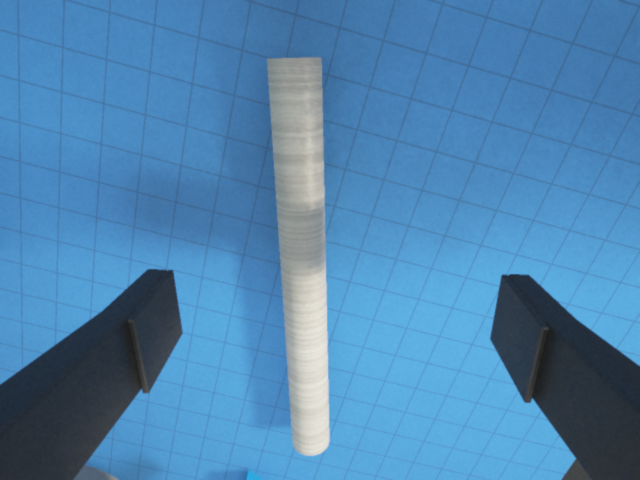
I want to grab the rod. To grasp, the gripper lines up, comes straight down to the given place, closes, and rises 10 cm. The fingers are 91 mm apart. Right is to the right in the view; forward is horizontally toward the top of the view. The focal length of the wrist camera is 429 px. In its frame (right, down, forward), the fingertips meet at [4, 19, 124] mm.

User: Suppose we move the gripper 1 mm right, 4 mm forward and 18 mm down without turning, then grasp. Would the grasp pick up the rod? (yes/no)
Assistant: no

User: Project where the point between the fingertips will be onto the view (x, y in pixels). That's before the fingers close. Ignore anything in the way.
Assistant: [337, 264]
